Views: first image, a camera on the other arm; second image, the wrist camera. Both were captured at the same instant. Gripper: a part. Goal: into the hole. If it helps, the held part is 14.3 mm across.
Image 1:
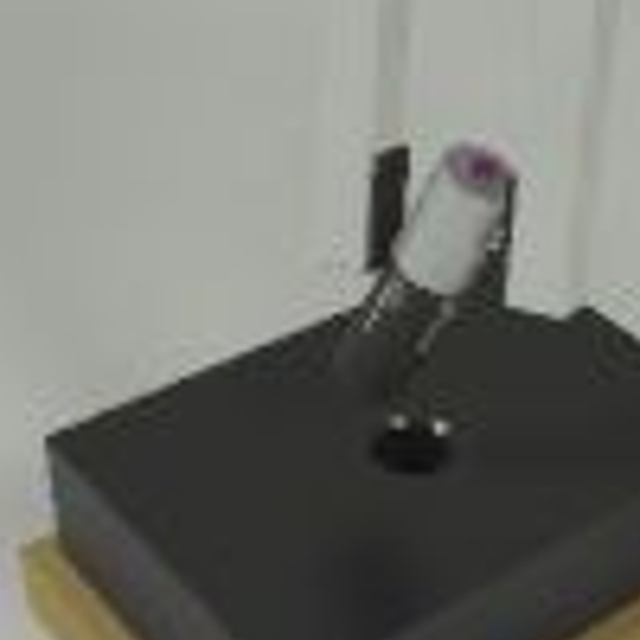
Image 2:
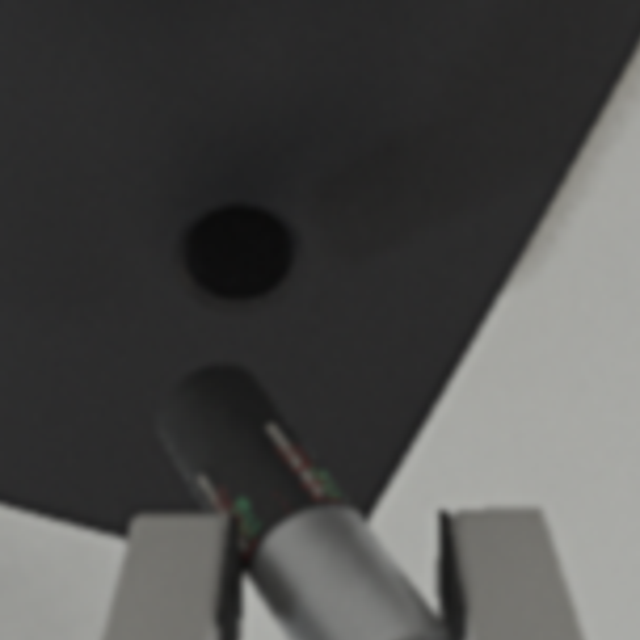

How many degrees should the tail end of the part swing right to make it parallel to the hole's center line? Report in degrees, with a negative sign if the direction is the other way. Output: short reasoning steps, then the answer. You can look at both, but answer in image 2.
Tip at [209, 409]
30 mm back along its center line: [313, 560]
If it were straight, that would be at [212, 578]
The difference has a component of 101.9 px right
At about 9.2 px/mm, that's 101.9 / 9.2 = 11.1 mm
Its tail end leans asin(11.1 / 30) = 22° that way, so its tip points left
=> -22
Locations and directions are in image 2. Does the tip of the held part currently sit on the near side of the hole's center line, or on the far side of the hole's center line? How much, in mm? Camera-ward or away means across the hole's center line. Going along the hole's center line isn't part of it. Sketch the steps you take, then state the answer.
Image 2: tip at [209, 409], hole at [239, 259]
Image 1: tip at [370, 373], hole at [412, 444]
Let g be the gap along the axis, d the offset away from image 2's camera, and s the offset to the right in image 2
s ≈ -4.5 mm
In image 2 it looks 18.8 mm out along the axis: 0.52 g + 0.86 d + 0.02 s = 18.8
In image 1 it looks 12.2 mm out along the axis: 0.77 g - 0.57 d - 0.28 s = 12.2
Solving: g = 21.0 mm, d = 9.2 mm
=> 9.2 mm to the far side
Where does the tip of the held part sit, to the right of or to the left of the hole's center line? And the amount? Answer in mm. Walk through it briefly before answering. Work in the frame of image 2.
Tip at [209, 409], hole at [239, 259]
Gap along the axis ≈ 21.0 mm
Pushed straight in, it lands at [208, 316]
Its miss has a component of 32.5 px left
Scale that way ≈ 7.2 px/mm
Offset = 32.5 / 7.2 = 4.5 mm
=> 4.5 mm left
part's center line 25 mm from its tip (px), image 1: [423, 279]
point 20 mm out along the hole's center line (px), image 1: [417, 359]
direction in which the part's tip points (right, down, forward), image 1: [-0.34, 0.63, 0.70]
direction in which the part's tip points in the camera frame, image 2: [-0.45, -0.44, 0.77]
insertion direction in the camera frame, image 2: [-0.09, -0.49, 0.87]
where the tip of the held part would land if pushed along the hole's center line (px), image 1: [367, 463]
